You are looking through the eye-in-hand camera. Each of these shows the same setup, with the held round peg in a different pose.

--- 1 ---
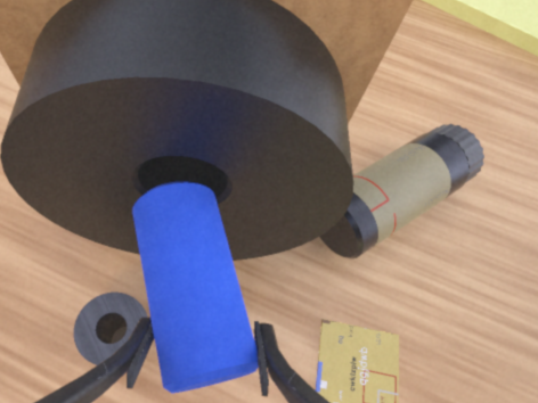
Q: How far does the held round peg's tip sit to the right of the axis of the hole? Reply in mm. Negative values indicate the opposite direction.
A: -2.5

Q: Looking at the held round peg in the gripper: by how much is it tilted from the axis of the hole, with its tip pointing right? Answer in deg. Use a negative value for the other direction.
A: -16

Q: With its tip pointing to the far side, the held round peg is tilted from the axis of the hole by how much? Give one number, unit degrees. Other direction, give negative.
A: 3
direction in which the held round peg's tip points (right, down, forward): [-0.23, -0.89, 0.39]

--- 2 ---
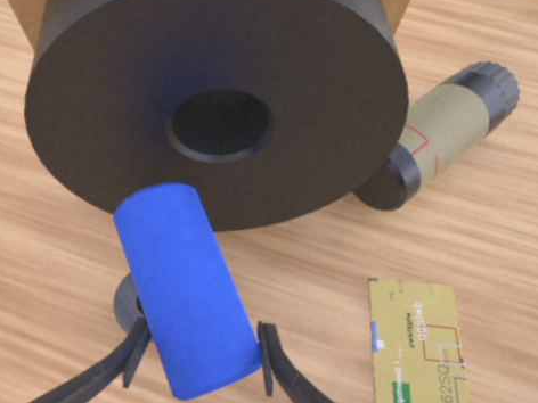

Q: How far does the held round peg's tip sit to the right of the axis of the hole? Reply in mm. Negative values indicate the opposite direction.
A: -22.4

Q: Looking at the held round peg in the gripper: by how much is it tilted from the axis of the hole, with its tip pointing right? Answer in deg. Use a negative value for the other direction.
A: -20

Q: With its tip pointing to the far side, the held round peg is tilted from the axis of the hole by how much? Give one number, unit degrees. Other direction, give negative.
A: -7
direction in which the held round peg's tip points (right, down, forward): [-0.37, -0.90, 0.25]

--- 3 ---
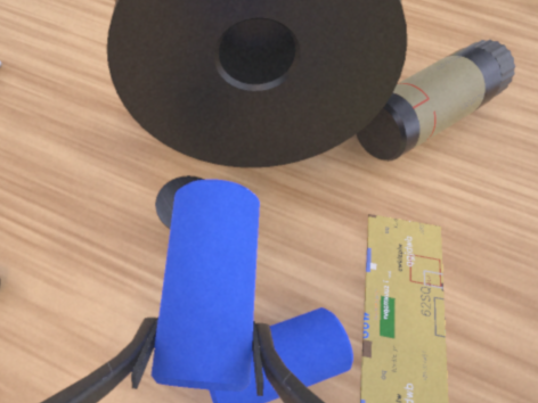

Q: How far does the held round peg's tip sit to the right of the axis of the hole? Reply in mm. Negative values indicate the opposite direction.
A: -12.8

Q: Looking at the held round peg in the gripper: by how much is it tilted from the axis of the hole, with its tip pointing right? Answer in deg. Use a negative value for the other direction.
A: 2

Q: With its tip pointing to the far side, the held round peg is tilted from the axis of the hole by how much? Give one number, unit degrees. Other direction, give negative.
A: -6
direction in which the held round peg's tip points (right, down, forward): [0.09, -0.94, 0.32]

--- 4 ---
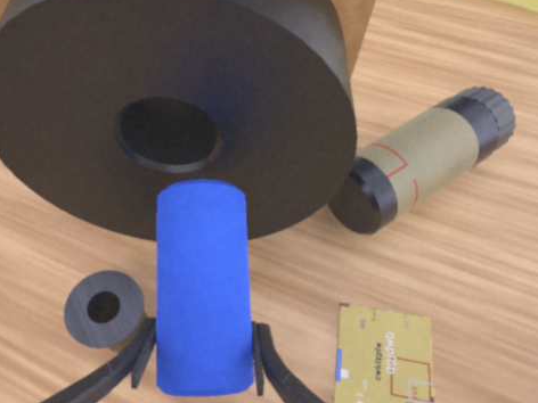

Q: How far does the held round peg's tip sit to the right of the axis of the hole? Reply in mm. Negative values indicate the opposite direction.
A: 13.1

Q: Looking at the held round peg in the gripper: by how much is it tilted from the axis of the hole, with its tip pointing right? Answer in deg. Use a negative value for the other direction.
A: -7

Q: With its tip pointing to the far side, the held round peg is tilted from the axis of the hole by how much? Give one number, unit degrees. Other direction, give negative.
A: -13
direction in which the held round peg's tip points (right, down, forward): [-0.03, -0.97, 0.23]

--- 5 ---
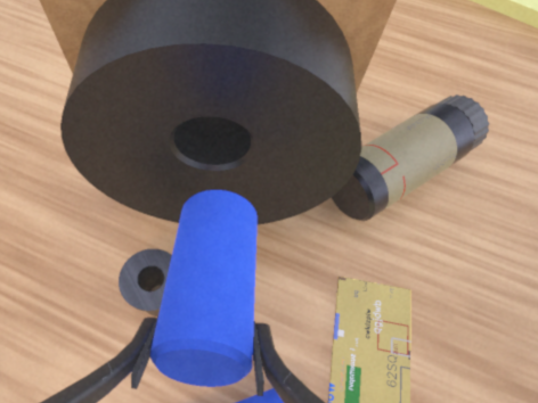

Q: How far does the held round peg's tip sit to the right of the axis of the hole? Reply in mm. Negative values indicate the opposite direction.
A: 4.8

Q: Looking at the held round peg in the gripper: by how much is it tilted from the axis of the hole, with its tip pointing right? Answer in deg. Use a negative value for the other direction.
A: 3

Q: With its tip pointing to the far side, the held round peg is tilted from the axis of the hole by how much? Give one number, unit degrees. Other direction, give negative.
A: 18
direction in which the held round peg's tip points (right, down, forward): [0.09, -0.75, 0.66]
